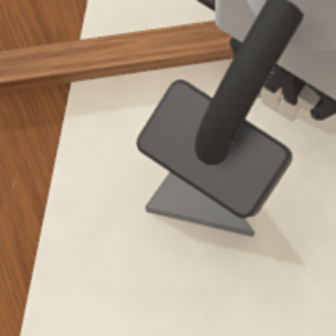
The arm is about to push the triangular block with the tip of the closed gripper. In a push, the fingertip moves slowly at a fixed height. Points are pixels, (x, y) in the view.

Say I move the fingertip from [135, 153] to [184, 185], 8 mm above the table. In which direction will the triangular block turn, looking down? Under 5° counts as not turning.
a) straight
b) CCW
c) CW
a
